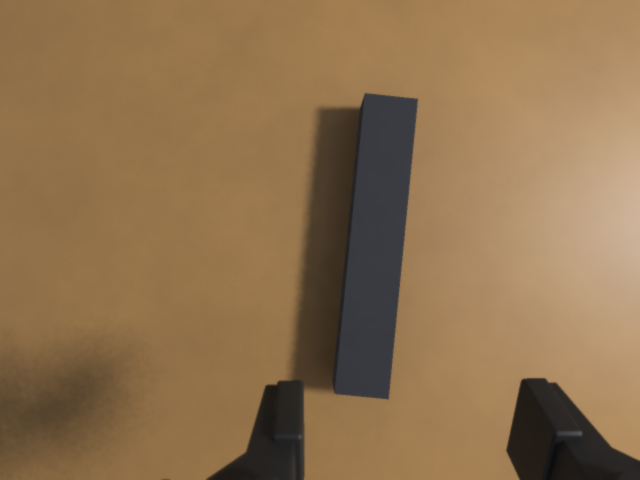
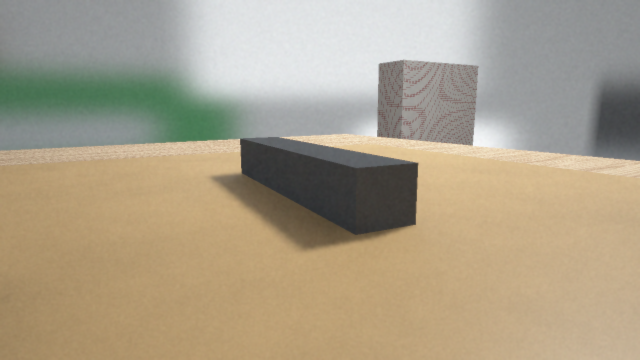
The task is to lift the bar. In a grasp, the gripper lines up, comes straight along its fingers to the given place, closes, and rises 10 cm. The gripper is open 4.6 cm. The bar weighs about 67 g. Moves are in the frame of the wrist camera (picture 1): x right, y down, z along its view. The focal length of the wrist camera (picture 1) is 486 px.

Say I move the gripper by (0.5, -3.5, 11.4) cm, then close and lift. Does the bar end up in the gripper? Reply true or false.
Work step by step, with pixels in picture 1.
Open fingertips: (322, 249) and (423, 248)
Their height above the table: 2.1 cm
Way in: clear.
The fingers overlap it by 0.5 cm from their tips.
Width at the pads: 2.5 cm
Once gripped, the pads press on it about 10° from head-on.
Weight: about 67 g
Center of mass: (373, 245)
The pads can hold that.
Answer: true

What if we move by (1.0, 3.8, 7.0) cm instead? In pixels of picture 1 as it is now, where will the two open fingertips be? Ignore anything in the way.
(336, 452) and (463, 451)

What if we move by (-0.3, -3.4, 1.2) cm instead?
(292, 260) and (480, 259)
